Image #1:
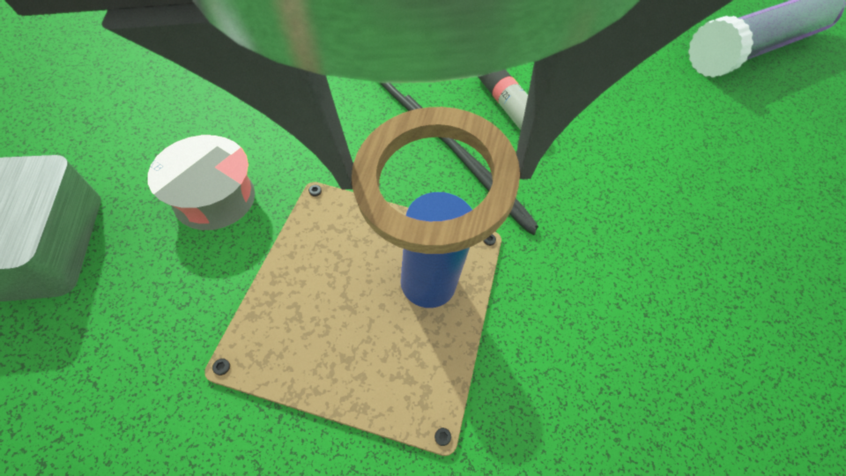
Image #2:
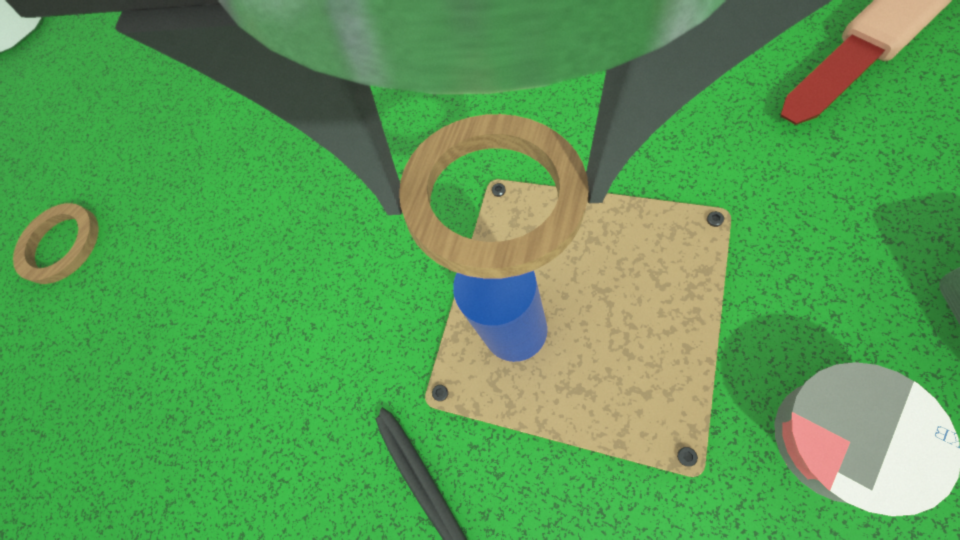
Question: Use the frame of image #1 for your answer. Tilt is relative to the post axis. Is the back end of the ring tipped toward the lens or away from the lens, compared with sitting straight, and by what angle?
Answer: Toward the lens, 6°

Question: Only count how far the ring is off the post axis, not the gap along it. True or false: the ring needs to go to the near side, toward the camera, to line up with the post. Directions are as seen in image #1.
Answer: False

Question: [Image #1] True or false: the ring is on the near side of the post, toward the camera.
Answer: True

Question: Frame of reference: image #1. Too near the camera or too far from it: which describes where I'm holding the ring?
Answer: Too near the camera.

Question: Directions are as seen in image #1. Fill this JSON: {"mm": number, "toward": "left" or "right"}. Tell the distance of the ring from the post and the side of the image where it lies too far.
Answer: {"mm": 3.6, "toward": "left"}

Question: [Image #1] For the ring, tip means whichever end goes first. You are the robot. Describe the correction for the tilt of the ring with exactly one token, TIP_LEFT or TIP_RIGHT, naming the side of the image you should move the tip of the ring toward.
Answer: TIP_LEFT

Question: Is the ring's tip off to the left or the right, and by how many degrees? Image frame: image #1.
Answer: The right, 7°
